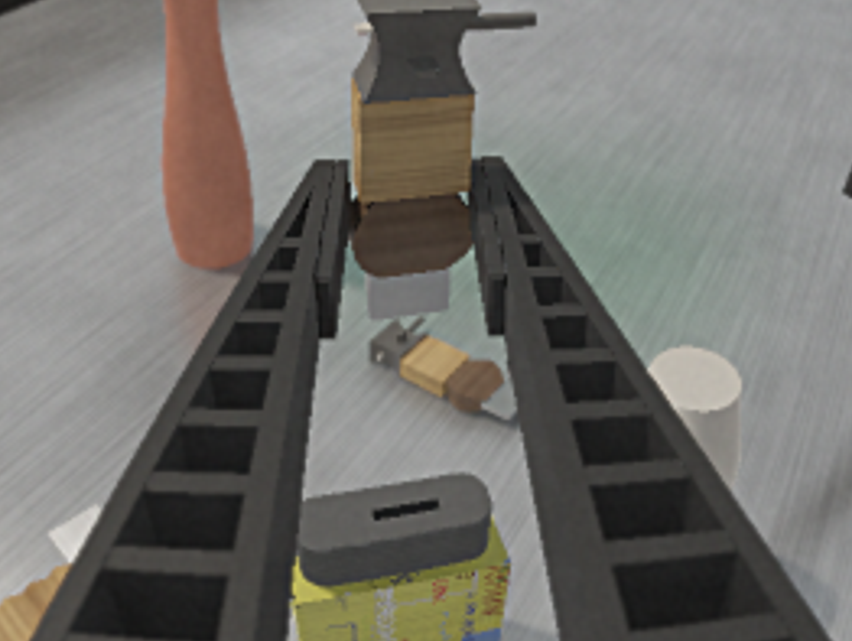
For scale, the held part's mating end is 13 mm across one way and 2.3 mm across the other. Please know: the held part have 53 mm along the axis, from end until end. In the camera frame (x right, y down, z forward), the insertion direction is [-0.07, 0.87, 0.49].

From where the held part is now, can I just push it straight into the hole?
Yes. It's lined up and straight, so guide it straight in.
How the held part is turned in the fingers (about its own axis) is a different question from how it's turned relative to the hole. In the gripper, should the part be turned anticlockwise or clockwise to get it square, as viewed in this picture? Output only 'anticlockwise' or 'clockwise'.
clockwise
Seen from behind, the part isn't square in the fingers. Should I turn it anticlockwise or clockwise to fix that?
clockwise
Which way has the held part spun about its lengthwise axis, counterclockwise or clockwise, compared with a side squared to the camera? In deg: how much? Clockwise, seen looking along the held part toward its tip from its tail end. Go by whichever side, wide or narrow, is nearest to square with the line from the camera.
14 degrees counterclockwise
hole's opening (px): (406, 509)
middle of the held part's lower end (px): (408, 311)
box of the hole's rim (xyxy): [371, 498, 441, 520]
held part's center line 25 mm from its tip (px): (410, 178)
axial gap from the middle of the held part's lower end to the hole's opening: 51 mm
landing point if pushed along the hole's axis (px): (406, 509)
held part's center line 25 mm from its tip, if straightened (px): (410, 178)
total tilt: 0 degrees
